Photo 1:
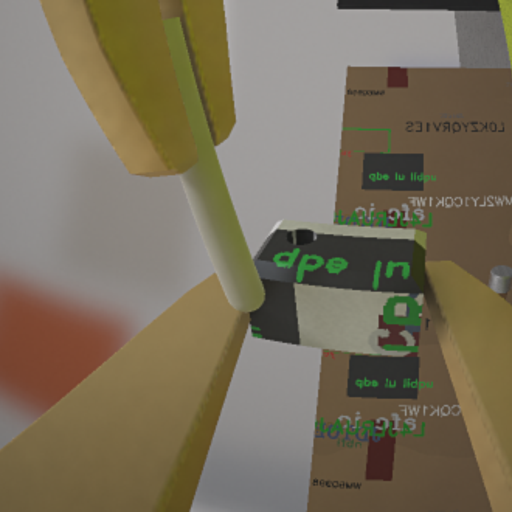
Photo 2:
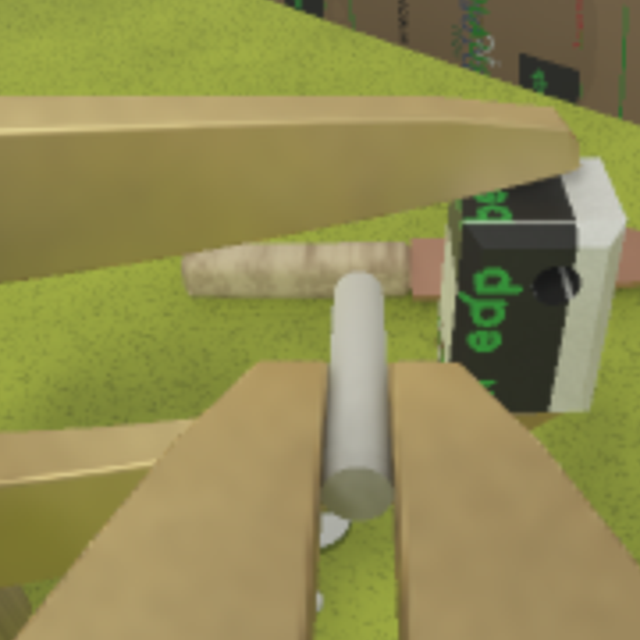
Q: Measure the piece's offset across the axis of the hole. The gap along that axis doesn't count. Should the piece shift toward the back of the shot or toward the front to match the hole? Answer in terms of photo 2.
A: Toward the back

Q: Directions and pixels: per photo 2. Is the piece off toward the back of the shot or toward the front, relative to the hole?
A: Toward the front

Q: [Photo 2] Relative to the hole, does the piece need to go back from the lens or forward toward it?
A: Back from the lens, 4.6 mm.

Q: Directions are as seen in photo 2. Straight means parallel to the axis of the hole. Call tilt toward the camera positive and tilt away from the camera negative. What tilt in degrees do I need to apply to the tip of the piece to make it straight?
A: +12°

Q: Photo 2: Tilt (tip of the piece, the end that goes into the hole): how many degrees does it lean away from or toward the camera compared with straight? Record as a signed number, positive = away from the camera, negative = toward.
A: 12°

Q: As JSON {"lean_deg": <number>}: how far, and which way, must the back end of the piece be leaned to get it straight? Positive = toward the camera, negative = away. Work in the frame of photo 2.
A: {"lean_deg": -12}

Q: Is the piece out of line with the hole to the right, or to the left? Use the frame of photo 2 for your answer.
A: left

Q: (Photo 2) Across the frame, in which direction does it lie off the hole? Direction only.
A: left

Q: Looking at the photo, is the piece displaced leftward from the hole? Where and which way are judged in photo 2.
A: Yes

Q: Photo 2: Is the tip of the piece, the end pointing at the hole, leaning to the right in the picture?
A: No

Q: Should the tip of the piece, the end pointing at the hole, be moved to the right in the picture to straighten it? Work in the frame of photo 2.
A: Yes

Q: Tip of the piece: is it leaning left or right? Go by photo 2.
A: Left.
